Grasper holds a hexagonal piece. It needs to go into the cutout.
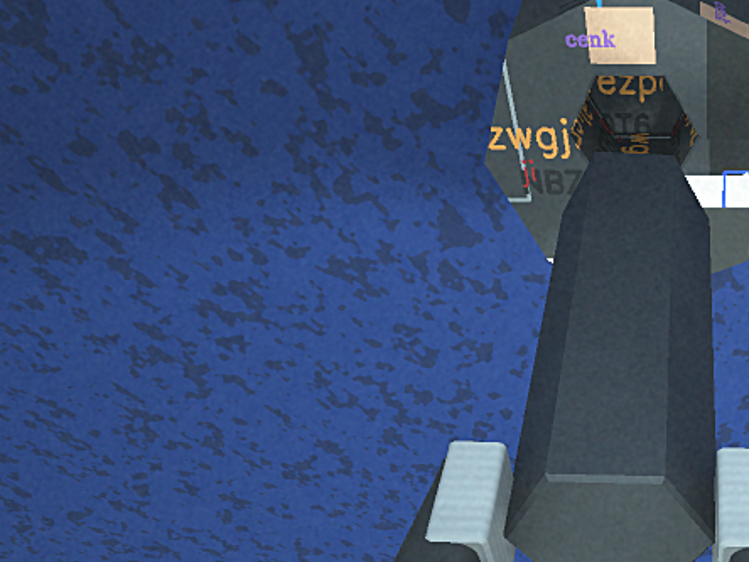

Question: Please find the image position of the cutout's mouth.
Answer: x=634, y=136
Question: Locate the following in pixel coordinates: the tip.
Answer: x=636, y=214
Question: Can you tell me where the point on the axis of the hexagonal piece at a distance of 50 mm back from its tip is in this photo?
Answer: x=622, y=397
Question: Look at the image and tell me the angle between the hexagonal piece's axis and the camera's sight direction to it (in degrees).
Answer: 30°
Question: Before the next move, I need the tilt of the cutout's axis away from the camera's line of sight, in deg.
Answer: 26°
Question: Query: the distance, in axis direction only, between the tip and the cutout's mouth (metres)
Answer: 0.039 m
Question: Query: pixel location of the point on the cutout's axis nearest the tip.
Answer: x=625, y=233
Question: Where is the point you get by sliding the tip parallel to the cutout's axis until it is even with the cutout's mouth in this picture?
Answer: x=644, y=118
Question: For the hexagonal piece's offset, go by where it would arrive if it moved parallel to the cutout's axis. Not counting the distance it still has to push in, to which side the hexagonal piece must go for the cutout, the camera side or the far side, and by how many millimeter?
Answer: To the far side, 4 mm.
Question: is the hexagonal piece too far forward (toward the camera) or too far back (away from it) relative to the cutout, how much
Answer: too far forward, 4 mm
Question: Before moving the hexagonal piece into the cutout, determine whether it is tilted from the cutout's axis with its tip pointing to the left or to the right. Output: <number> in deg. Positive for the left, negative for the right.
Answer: 0
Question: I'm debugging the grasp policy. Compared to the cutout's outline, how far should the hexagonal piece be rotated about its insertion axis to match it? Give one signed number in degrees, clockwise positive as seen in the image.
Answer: -3°
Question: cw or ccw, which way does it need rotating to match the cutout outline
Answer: ccw
